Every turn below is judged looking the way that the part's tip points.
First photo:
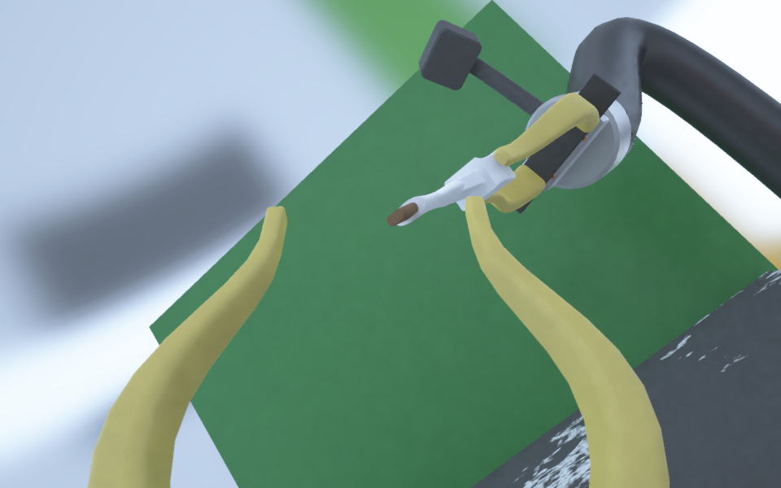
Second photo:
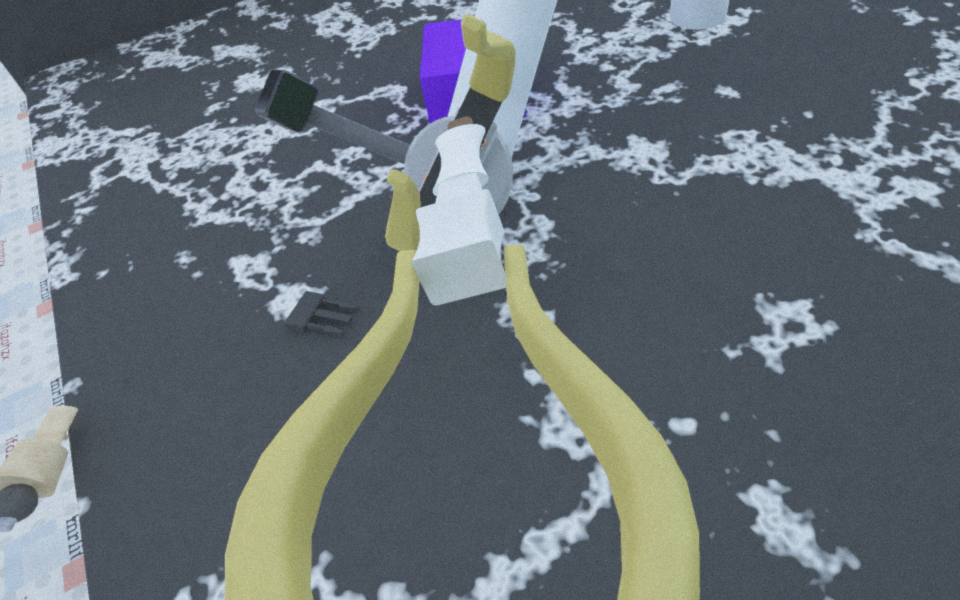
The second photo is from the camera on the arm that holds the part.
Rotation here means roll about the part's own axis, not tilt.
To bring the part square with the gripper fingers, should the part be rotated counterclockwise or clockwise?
clockwise

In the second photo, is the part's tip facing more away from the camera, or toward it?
away

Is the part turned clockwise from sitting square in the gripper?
no
